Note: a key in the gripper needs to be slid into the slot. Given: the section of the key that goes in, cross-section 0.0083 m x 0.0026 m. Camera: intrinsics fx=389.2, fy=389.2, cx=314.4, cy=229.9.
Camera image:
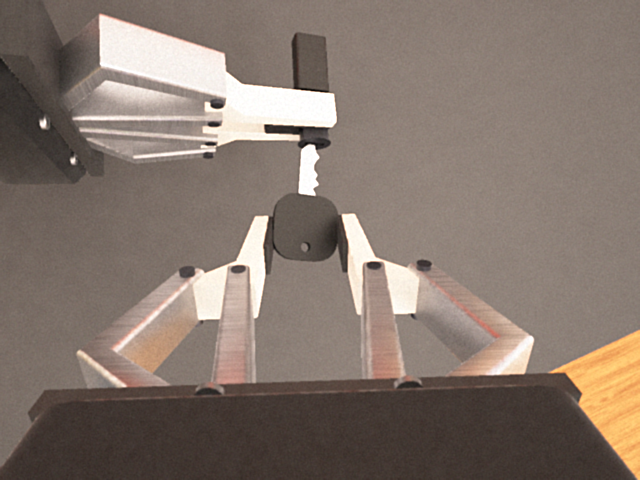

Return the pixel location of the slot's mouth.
(314, 143)
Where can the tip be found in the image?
(310, 145)
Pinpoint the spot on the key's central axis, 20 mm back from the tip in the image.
(307, 191)
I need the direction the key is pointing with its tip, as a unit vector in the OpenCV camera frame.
[0.06, -0.98, 0.17]
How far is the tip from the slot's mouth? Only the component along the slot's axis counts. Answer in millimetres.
1.0 mm
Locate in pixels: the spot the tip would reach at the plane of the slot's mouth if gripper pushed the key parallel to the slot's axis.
(310, 143)
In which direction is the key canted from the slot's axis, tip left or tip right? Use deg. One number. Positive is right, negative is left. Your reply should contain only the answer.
6
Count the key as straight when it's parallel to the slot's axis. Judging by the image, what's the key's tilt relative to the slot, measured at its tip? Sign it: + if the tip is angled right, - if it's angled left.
6°
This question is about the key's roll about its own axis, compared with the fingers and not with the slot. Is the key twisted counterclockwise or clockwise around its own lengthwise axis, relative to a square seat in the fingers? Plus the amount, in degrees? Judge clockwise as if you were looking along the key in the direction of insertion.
17 degrees clockwise
